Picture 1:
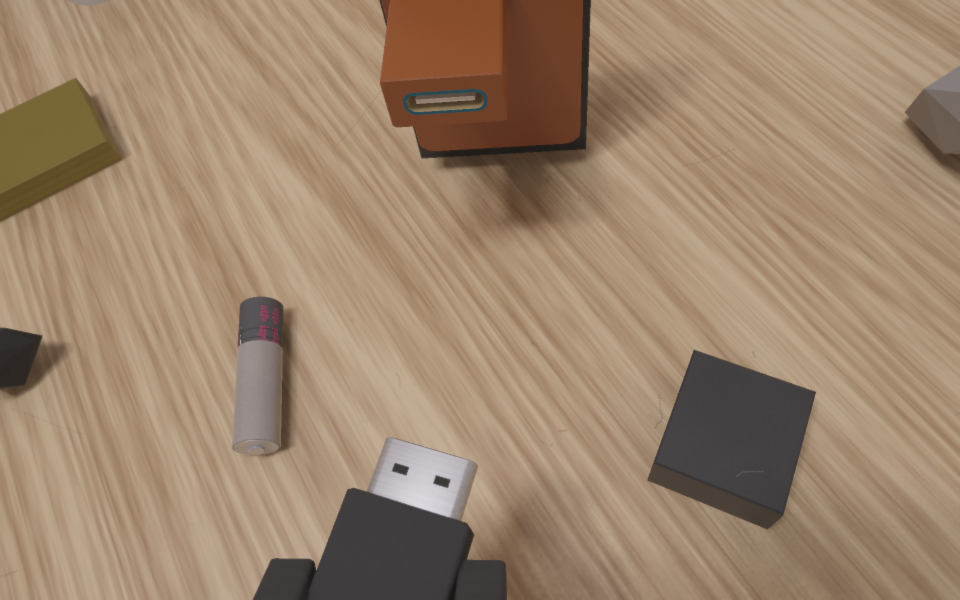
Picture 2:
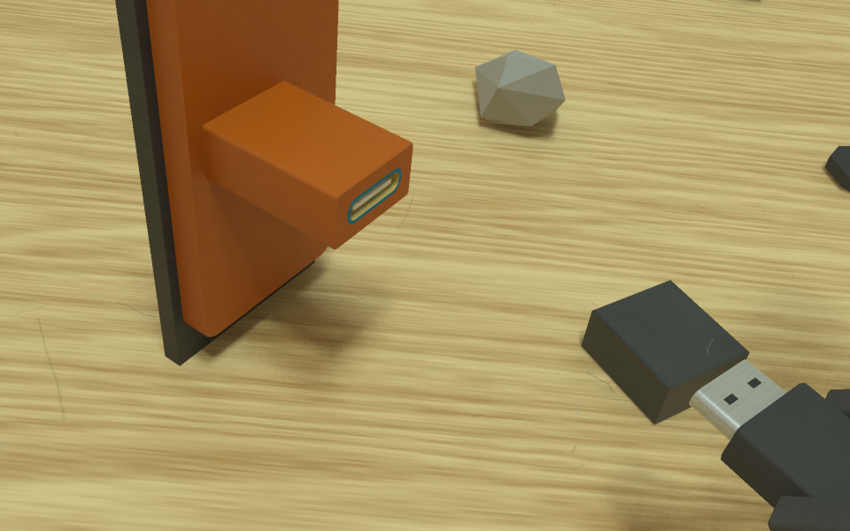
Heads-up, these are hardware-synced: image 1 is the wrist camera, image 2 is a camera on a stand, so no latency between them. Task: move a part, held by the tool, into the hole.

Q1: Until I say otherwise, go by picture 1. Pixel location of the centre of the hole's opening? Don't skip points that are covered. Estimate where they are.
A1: [445, 102]
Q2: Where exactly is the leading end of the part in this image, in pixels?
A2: [432, 451]
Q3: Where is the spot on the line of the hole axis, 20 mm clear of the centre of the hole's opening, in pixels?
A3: [441, 163]
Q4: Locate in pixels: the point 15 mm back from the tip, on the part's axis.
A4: [406, 528]
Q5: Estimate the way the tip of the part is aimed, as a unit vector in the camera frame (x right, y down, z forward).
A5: [0.30, -0.87, 0.40]
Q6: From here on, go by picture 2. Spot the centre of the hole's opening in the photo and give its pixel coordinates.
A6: [375, 195]
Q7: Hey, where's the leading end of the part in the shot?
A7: [717, 381]
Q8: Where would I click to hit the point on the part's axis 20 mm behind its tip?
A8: [796, 448]
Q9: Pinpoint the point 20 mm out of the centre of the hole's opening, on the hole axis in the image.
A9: [442, 230]
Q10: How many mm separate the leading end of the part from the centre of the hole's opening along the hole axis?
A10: 89.9 mm
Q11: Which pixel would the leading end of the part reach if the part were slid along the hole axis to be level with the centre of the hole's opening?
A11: [376, 203]
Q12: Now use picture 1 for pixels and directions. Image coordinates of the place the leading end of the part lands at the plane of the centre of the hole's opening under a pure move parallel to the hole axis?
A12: [450, 110]
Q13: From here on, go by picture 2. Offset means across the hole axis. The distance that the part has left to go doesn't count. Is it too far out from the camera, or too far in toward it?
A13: Too far out from the camera, 2.6 mm.
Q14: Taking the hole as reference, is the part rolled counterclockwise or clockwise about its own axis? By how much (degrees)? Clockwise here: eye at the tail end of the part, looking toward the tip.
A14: 2.2 deg clockwise
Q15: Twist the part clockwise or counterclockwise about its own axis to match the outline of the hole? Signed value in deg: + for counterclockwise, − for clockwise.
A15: +2.2
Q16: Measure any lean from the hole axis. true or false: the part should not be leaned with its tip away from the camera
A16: true
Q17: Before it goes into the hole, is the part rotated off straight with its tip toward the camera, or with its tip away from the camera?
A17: It's rotated with its tip away from the camera.
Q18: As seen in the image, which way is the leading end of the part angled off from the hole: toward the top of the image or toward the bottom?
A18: top
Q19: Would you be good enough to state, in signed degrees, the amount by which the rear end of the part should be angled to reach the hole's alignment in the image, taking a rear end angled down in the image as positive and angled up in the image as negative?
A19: -13.2°
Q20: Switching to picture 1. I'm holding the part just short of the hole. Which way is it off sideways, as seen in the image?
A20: Right.
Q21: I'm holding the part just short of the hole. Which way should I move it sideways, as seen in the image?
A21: Left.
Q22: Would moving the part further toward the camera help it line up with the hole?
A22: Yes
